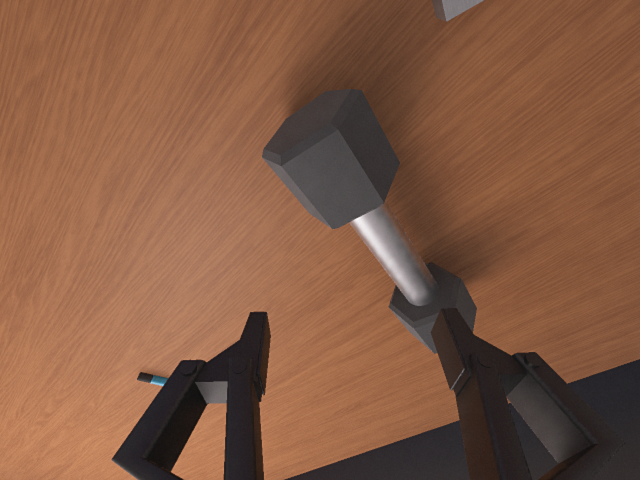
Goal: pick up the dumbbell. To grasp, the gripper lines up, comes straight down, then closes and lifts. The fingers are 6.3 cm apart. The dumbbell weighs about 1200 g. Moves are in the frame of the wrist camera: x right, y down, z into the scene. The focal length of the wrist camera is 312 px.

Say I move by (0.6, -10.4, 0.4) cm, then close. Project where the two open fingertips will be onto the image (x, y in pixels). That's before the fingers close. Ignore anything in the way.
(285, 53) and (445, 54)

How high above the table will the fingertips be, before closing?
2.9 cm

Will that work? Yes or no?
No
